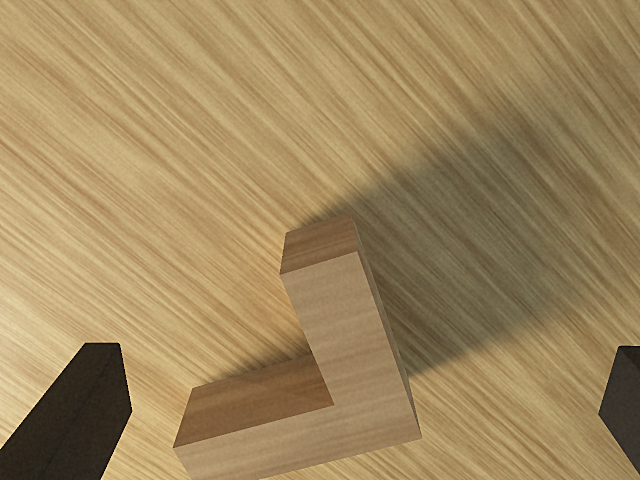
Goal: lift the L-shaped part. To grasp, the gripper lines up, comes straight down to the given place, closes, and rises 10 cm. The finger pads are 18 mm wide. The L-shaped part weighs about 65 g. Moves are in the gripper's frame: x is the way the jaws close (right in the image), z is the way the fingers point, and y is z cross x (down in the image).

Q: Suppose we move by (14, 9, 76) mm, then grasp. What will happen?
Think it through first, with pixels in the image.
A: Open fingertips: (247, 255) and (530, 257)
Their height above the table: 10 mm
Way in: clear.
The fingers overlap it by 22 mm from their tips.
Width at the pads: 24 mm
Once gripped, the pads press on it head-on.
Weight: about 65 g
Center of mass: (314, 373), 46 mm horizontally from the middle of where it's gripped
The pads can hold that.
Answer: It's held firmly, and lifts cleanly.
